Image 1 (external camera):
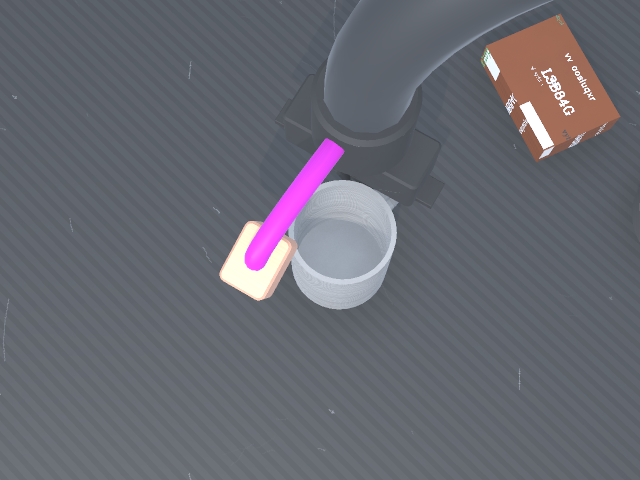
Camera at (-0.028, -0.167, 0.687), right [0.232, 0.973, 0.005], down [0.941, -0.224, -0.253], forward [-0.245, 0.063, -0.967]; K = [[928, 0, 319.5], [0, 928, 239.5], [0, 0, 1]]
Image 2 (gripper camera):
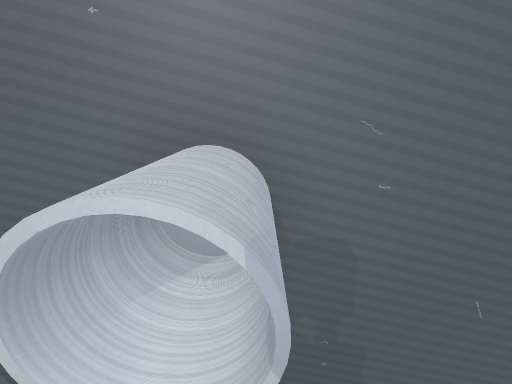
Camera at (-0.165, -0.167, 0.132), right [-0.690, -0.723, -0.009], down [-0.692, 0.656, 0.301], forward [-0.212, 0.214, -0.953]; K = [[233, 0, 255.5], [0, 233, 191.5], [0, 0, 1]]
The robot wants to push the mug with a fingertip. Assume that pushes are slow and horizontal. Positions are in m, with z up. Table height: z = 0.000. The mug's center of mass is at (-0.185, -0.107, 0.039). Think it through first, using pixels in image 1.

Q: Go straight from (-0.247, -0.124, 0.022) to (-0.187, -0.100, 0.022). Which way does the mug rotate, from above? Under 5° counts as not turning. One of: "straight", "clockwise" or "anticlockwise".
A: Center of mass: (346, 243)
Path: (304, 177) to (355, 245)
Looking along the push, its line passes 0.008 m left of the center of mass.
Pushing on the left turns it clockwise.
Answer: clockwise
